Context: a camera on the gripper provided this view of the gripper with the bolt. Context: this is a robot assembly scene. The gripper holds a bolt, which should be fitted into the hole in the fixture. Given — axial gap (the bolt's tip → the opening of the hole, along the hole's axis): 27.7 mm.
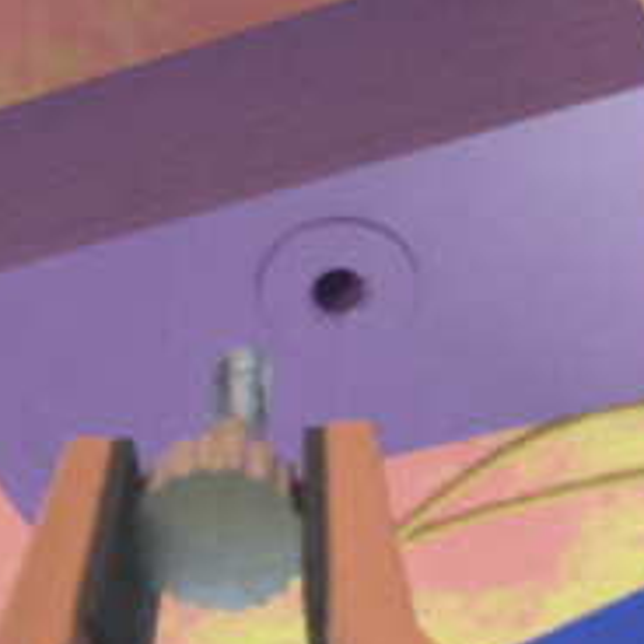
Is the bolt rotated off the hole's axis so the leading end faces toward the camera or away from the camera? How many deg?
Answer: Away, 14°
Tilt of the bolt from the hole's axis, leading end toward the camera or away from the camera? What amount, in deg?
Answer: Away, 14°
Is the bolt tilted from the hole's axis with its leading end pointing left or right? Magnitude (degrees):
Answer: Right, 3°
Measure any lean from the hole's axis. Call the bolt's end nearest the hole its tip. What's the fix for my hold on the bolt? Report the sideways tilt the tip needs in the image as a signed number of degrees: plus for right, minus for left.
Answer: -3°
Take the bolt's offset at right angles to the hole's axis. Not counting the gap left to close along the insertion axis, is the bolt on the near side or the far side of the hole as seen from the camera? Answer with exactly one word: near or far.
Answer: near
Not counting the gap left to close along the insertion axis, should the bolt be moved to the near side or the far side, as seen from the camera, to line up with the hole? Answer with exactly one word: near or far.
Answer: far
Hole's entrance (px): (338, 296)
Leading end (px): (244, 372)
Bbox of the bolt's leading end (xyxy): [217, 346, 271, 397]
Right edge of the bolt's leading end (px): (272, 370)
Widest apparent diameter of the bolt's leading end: 55 px
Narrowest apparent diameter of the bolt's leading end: 50 px
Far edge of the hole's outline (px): (339, 318)
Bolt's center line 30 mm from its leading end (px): (220, 535)
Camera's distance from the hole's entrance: 13.5 cm
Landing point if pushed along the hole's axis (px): (240, 224)
